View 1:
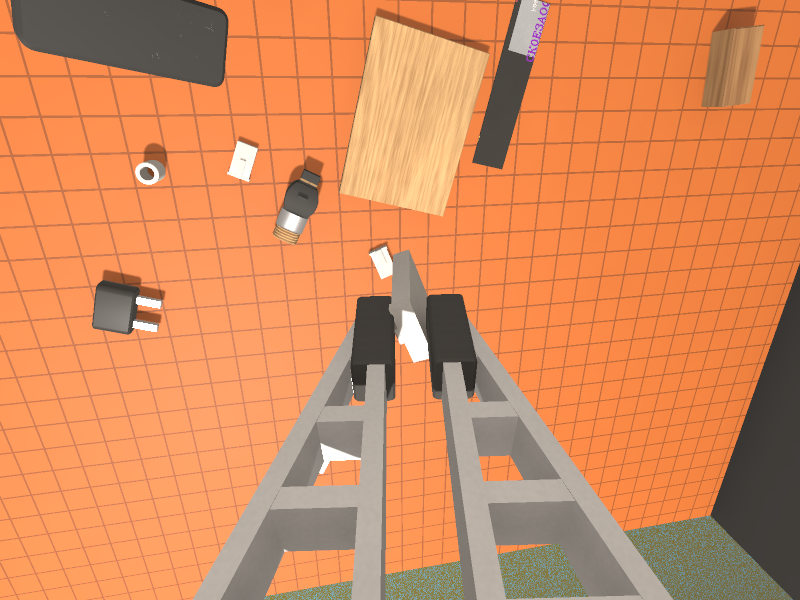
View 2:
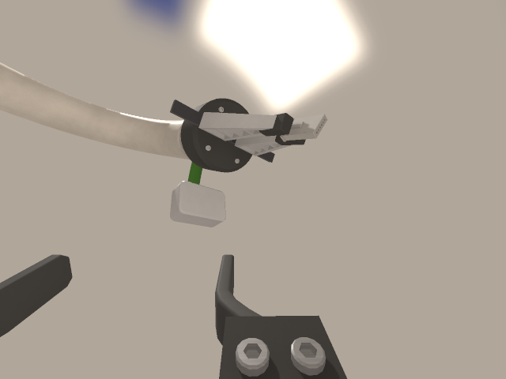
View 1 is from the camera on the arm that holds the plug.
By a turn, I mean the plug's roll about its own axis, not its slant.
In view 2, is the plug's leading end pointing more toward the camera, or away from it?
Toward

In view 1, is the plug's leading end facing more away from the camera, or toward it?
Away

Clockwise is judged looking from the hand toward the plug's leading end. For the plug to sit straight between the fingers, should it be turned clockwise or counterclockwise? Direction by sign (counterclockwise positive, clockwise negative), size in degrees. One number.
-18.9
